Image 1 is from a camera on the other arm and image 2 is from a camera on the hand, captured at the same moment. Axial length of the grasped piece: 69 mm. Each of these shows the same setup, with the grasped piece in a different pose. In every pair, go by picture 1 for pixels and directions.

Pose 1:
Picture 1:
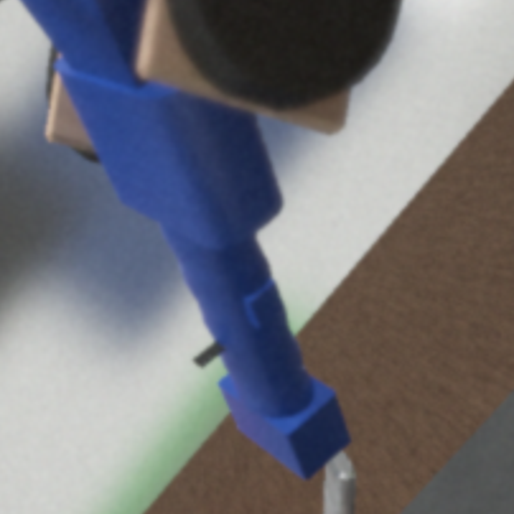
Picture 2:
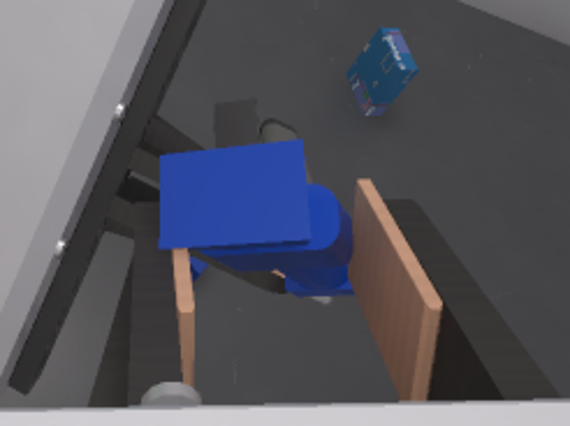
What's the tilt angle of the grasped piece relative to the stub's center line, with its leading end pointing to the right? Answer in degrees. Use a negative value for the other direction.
15
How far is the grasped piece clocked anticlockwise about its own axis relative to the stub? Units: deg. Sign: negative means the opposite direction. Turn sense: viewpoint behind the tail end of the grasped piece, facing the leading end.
31
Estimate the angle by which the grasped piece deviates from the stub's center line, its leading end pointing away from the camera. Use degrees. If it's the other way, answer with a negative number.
31
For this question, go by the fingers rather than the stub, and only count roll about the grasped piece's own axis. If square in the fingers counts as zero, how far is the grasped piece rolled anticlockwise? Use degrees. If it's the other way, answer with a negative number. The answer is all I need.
-2
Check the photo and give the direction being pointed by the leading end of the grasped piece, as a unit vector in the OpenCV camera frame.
[0.35, 0.68, 0.65]

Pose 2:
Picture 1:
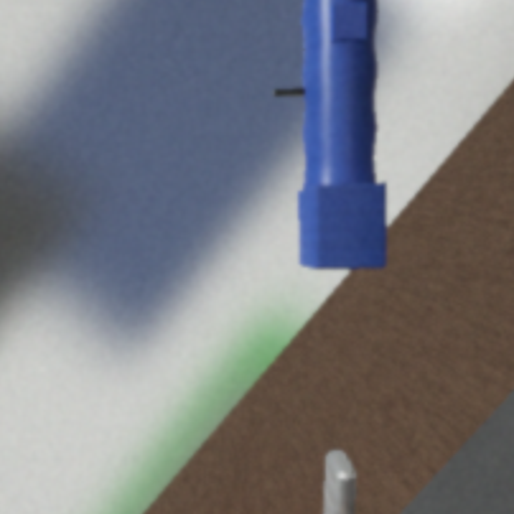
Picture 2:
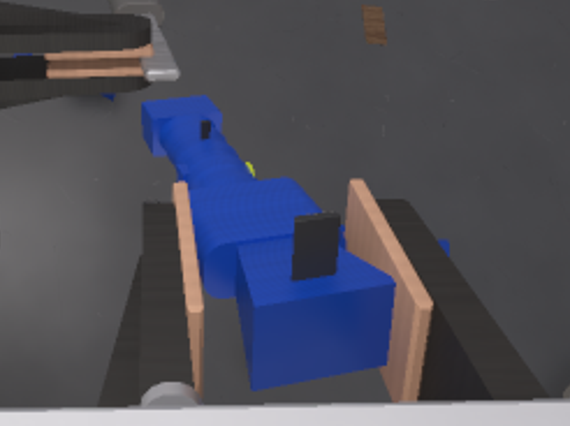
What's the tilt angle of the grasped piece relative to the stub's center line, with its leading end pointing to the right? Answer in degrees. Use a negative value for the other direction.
2
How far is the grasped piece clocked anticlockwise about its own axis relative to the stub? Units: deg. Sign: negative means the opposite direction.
0
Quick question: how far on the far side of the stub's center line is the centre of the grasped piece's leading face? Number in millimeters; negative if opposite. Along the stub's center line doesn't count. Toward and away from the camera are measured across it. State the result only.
-1.7
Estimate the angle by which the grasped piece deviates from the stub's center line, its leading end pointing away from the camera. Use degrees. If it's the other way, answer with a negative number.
-6
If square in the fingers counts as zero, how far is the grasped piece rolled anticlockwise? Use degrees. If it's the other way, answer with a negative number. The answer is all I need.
0
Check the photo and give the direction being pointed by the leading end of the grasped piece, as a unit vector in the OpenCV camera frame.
[0.03, 0.99, 0.16]
